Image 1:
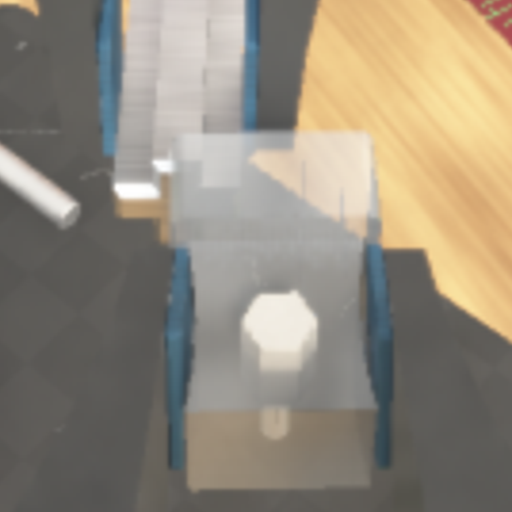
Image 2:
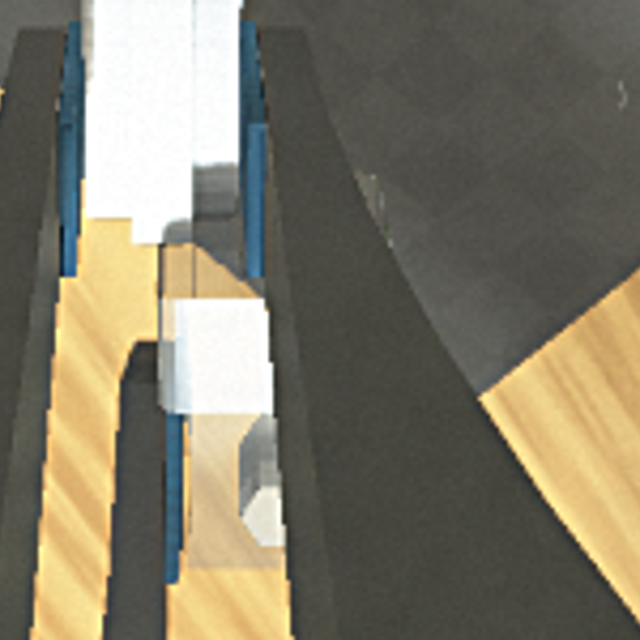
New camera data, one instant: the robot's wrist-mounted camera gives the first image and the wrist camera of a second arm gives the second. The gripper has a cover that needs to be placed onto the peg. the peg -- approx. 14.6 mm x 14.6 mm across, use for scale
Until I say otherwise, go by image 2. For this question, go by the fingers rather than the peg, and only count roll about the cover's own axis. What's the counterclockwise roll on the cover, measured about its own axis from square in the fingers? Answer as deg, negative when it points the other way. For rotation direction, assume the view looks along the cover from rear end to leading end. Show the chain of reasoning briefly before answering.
Across its leading end, its midline runs from [158, 231] to [388, 229]
Square in the fingers, that would run from [158, 230] to [388, 230]
So it's rolled about 1° clockwise
Answer: -1
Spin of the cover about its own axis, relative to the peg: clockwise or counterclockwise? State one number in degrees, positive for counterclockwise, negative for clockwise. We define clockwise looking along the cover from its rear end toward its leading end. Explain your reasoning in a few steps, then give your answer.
Across its leading end, its midline runs from [158, 231] to [388, 229]
Matched to the peg, that would run from [158, 233] to [387, 227]
So it's rolled about 1° counterclockwise
Answer: +1
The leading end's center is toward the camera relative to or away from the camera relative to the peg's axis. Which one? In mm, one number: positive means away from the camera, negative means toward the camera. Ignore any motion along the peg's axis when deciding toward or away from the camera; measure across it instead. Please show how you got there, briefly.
Image 2: leading end at [273, 230], peg at [161, 209]
Image 1: leading end at [271, 195], peg at [176, 208]
Let g be the gap along the axis, d the offset away from image 2's camera, and s the offset to the right in image 2
s ≈ 10.8 mm
In image 2 it looks 2.0 mm out along the axis: 0.86 g - 0.51 d + 0.02 s = 2.0
In image 1 it looks -1.9 mm out along the axis: 0.78 g + 0.62 d - 0.05 s = -1.9
Solving: g = 0.4 mm, d = -2.8 mm
Answer: -2.8
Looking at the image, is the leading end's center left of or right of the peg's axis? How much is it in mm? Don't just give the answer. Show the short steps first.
Leading end at [273, 230], peg at [161, 209]
Gap along the axis ≈ 0.4 mm
Pushed straight on, it lands at [273, 226]
Its miss has a component of 111.5 px right
Scale that way ≈ 10.32 px/mm
Offset = 111.5 / 10.32 = 10.8 mm
Answer: 10.8 mm right
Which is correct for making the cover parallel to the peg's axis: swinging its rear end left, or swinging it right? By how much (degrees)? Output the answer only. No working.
1° left
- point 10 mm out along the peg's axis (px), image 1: [173, 279]
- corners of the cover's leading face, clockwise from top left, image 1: [170, 131], [374, 129], [363, 254], [176, 256]
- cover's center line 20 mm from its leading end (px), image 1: [276, 346]
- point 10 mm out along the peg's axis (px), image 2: [161, 299]
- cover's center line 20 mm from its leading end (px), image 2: [275, 411]
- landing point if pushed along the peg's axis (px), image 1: [271, 192]
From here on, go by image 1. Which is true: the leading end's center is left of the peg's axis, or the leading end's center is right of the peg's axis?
right
